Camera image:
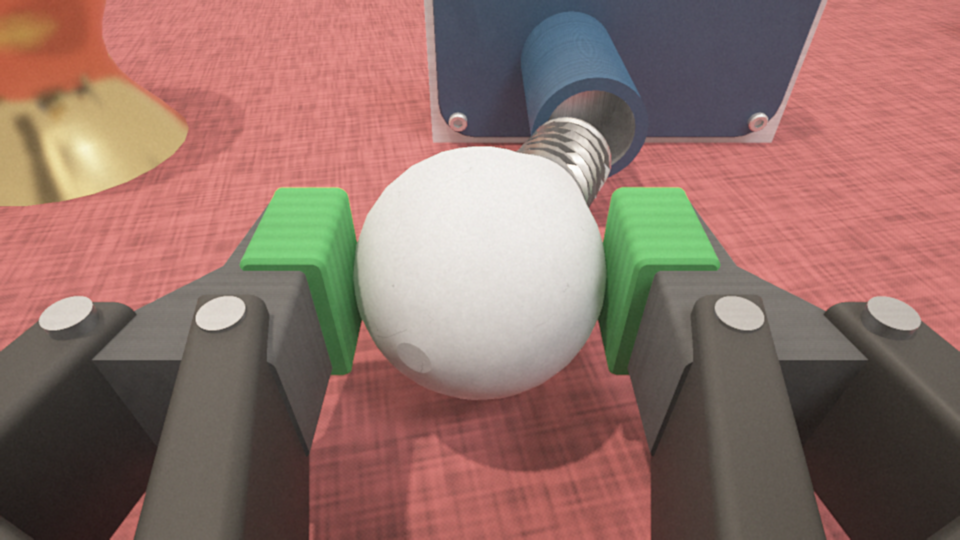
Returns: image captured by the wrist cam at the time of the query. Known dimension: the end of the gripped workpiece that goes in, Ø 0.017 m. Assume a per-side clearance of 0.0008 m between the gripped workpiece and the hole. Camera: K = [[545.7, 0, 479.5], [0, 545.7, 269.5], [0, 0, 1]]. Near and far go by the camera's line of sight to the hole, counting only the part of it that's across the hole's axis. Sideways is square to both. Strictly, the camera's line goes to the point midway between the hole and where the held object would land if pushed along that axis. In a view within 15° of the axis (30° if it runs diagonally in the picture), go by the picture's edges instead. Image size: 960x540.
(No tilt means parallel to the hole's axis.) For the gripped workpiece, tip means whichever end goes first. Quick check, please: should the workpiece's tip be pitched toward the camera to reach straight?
Yes

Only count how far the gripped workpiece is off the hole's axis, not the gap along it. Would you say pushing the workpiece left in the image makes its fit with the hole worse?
Yes

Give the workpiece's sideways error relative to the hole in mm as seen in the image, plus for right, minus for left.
-4.7 mm

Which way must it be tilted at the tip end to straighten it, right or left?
left
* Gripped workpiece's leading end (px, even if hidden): (570, 156)
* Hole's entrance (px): (589, 133)
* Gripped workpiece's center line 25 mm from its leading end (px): (517, 225)
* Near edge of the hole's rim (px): (579, 93)
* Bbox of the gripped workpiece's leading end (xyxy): [534, 118, 609, 191]
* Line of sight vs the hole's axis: 30°
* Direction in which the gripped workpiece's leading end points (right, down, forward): [0.46, -0.59, 0.67]
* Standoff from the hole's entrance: 9.0 mm
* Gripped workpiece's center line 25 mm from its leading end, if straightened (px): (590, 236)
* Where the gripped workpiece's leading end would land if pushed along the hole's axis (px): (565, 134)
